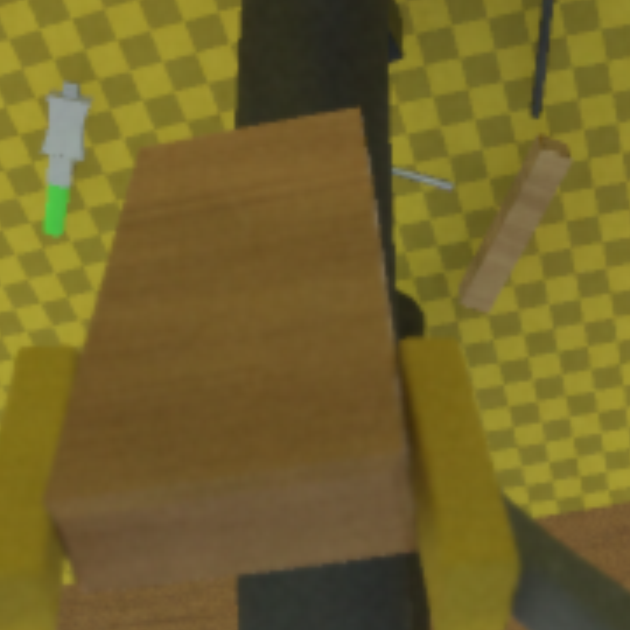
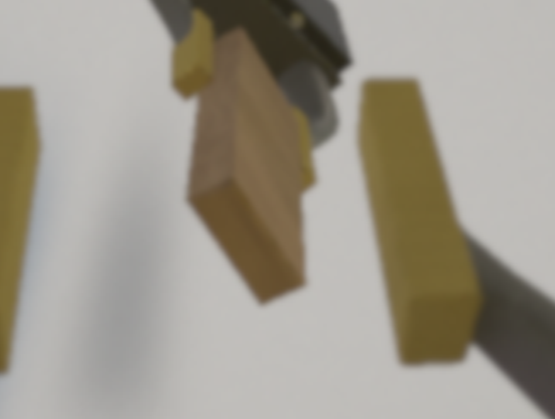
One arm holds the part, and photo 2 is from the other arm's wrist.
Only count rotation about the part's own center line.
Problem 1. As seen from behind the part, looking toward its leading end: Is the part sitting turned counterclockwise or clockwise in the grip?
counterclockwise
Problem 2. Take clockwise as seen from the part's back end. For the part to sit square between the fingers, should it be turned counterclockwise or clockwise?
clockwise
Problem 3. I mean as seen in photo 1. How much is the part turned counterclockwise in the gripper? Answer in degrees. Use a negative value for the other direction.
11.5
